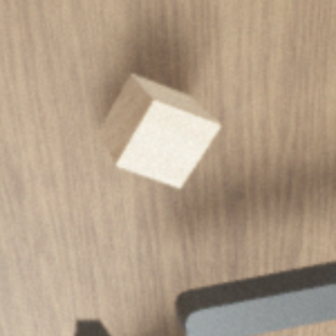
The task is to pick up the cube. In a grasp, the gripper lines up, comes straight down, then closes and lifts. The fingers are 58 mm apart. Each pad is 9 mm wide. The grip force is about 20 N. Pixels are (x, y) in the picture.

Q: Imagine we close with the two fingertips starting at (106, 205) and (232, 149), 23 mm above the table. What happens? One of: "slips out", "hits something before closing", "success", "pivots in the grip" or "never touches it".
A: slips out
